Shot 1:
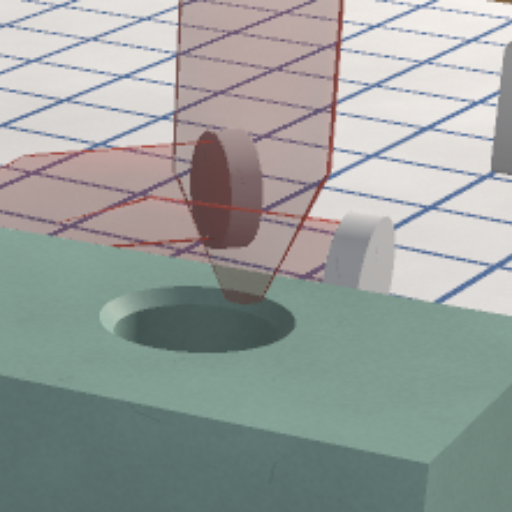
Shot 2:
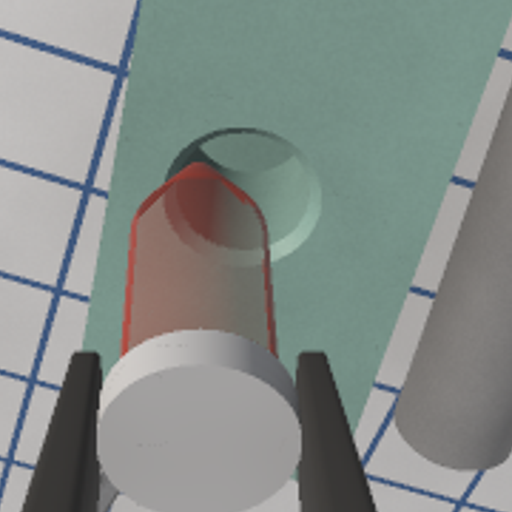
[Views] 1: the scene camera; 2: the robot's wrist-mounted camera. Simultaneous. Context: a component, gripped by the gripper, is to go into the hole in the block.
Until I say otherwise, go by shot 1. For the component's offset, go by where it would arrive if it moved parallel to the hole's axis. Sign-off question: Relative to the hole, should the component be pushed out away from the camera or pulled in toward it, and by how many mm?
In toward the camera, 5.9 mm

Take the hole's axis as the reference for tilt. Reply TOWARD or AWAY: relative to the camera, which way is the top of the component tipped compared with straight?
TOWARD

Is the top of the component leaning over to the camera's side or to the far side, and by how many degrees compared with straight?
To the camera's side, 4 degrees.

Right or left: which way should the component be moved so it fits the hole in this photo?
left

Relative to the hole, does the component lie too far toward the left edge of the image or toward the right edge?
It lies too far toward the right edge.

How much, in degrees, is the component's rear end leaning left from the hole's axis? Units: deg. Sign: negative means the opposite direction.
+1

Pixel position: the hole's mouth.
(196, 318)

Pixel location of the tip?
(243, 296)

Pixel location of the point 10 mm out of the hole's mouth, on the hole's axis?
(201, 247)

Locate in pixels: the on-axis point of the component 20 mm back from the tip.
(252, 156)

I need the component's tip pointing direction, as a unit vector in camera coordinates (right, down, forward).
[0.05, 0.86, 0.51]

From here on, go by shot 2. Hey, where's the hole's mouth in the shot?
(242, 199)

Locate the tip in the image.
(199, 176)

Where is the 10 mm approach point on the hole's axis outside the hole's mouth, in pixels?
(238, 232)

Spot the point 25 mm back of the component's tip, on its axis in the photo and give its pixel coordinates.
(199, 262)

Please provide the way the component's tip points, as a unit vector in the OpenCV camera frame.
[0.00, -0.64, 0.77]

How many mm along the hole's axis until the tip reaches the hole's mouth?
1.3 mm

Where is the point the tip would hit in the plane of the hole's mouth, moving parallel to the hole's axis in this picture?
(199, 172)

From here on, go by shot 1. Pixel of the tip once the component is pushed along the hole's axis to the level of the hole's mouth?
(243, 305)
